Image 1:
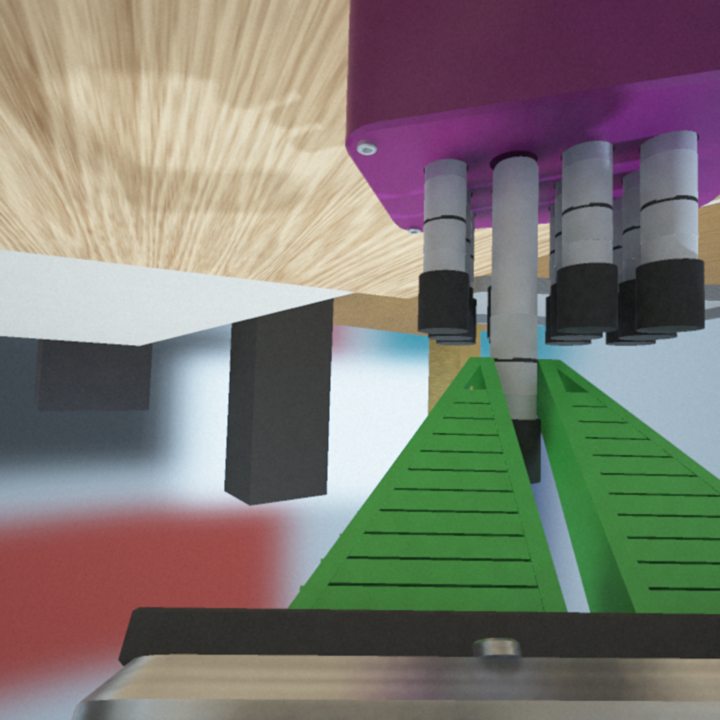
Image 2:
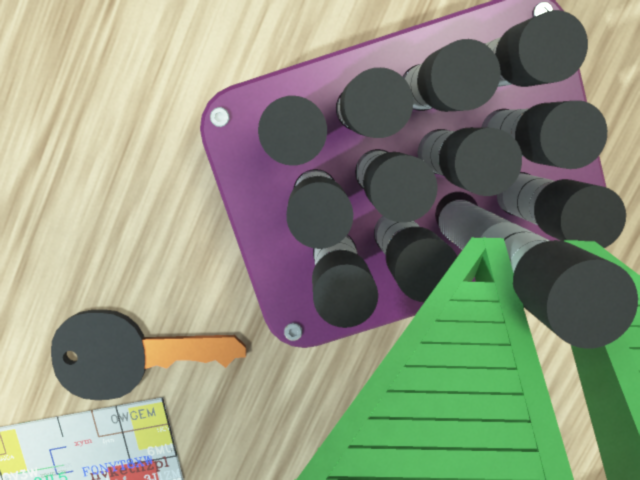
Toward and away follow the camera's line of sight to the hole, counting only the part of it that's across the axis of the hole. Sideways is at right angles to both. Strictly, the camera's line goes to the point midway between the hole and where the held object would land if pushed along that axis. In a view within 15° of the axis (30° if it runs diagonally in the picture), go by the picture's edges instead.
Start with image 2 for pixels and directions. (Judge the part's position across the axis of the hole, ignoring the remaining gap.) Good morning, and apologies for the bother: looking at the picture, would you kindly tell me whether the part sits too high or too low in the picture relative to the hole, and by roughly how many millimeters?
Too low, by 1 mm
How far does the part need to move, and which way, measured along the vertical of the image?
1 mm toward the top
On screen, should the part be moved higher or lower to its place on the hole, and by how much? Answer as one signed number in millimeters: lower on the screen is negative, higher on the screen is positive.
+1 mm
